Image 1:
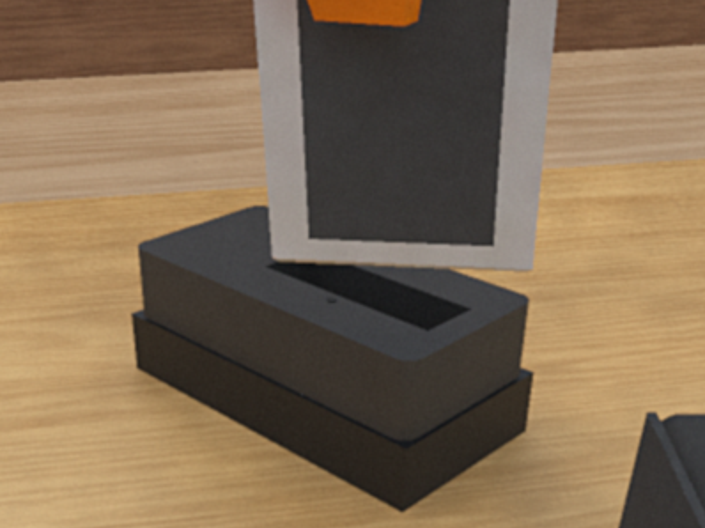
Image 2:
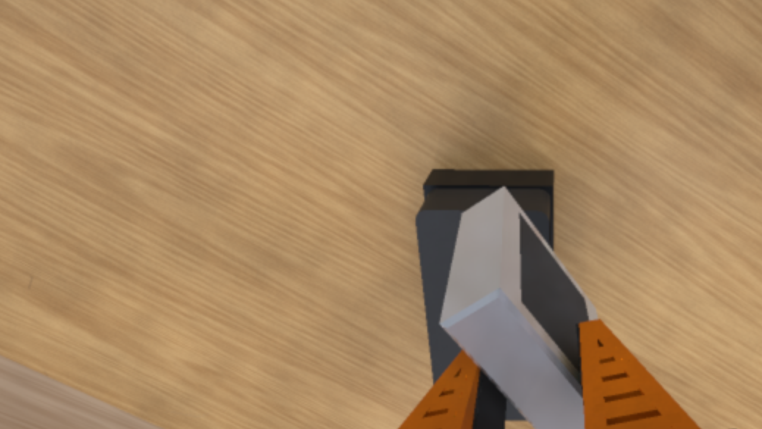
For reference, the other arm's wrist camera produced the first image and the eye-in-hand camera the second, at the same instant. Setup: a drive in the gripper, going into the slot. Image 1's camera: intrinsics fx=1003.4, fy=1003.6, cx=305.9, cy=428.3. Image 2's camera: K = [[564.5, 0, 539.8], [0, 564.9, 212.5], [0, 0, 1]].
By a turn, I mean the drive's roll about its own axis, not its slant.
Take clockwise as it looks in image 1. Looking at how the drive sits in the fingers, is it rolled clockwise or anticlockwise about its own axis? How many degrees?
anticlockwise, 19 deg

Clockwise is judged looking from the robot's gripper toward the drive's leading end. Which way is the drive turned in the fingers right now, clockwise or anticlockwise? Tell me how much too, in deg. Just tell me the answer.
anticlockwise, 19 deg

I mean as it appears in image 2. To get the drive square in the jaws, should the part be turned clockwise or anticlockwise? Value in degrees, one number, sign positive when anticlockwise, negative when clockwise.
-19
